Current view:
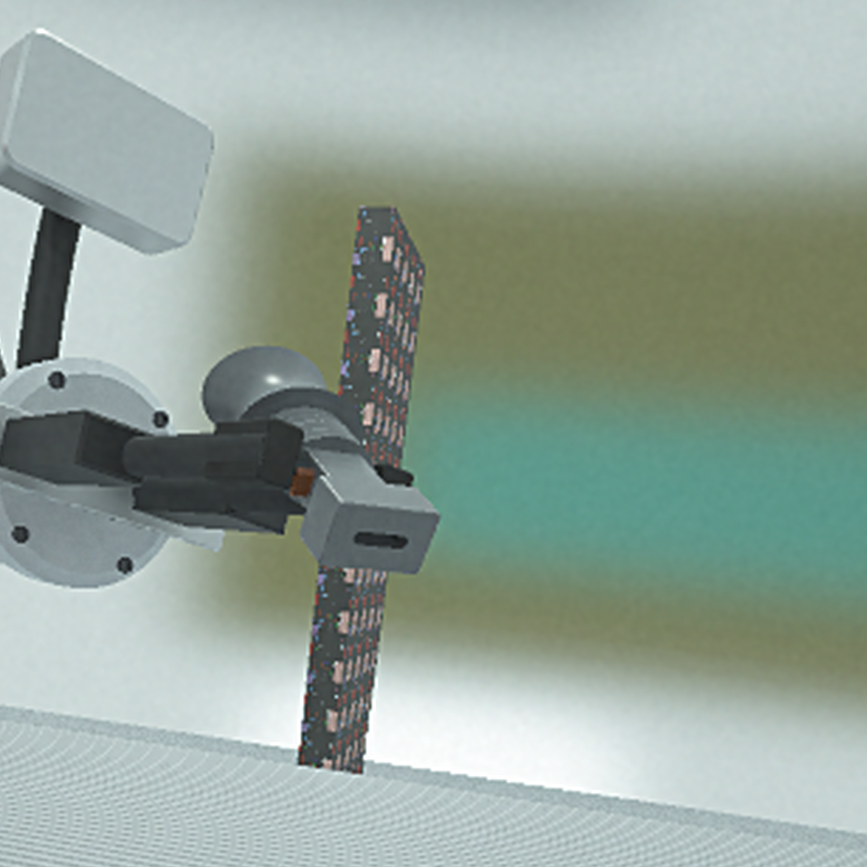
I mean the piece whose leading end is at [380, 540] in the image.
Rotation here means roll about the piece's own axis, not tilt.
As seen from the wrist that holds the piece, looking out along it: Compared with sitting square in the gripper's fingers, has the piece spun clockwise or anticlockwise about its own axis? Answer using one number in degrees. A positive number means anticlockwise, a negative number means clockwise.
-13
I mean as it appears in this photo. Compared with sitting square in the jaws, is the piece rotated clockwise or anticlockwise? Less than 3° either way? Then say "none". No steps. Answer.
anticlockwise
